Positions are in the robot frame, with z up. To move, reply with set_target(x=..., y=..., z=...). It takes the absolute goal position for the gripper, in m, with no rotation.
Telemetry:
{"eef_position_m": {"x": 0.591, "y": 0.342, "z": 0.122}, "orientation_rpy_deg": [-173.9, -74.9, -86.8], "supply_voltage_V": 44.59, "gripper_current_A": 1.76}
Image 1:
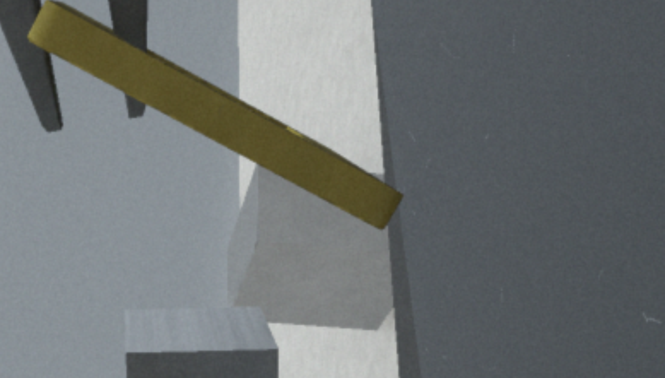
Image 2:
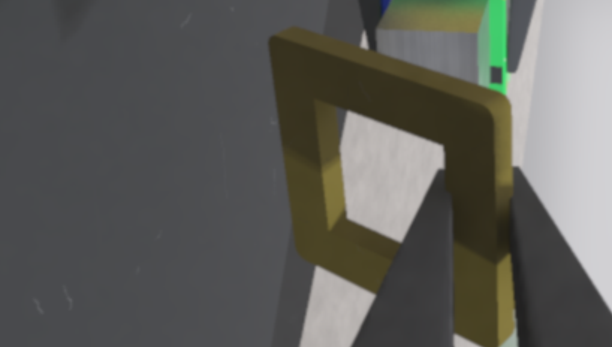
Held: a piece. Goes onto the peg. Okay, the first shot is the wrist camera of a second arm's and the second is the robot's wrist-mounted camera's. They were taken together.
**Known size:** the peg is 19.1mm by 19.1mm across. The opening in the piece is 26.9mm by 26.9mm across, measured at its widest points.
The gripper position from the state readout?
{"x": 0.591, "y": 0.342, "z": 0.122}
